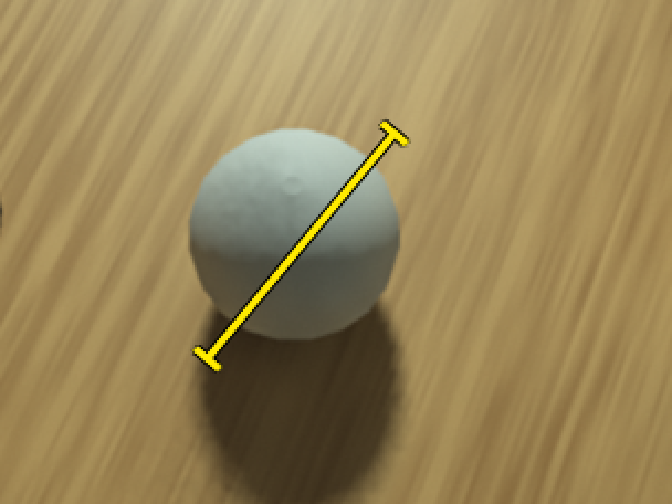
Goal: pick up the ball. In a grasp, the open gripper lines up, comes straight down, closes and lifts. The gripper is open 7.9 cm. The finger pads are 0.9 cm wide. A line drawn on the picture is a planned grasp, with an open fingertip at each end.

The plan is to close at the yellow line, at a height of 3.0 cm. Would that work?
Yes.
